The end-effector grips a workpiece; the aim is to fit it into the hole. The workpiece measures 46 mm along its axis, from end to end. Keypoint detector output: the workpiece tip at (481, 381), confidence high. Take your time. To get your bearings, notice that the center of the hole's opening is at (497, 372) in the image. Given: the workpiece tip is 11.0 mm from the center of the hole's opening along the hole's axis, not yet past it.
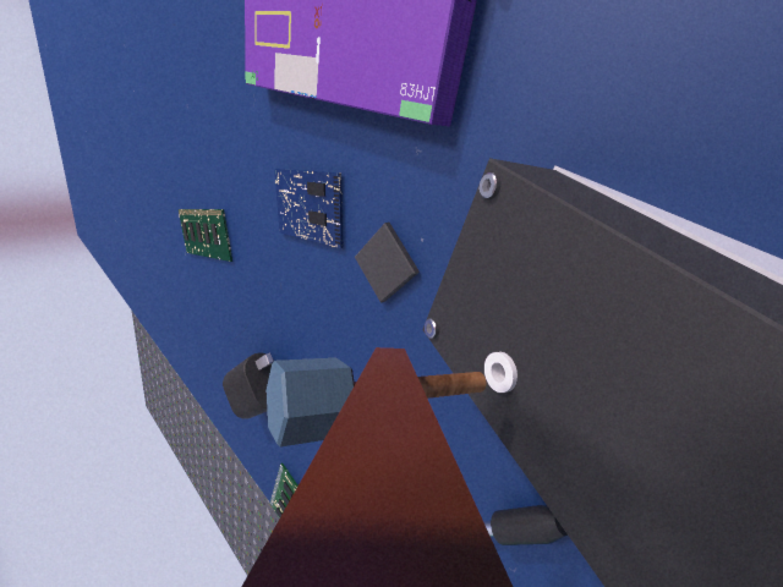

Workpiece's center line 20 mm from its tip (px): (405, 389)
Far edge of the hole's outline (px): (491, 373)
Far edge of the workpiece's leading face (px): (476, 382)
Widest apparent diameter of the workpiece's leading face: 16 px
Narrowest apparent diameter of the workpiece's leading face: 10 px
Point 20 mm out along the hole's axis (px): (432, 383)
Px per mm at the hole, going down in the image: 4.1
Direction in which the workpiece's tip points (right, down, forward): [0.87, 0.04, 0.49]
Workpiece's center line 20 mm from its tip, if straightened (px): (404, 395)
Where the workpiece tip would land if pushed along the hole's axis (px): (516, 375)
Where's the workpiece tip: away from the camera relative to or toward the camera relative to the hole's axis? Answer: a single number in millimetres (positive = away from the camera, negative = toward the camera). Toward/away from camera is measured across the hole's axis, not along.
-6.0
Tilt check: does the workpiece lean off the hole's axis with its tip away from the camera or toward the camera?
Away
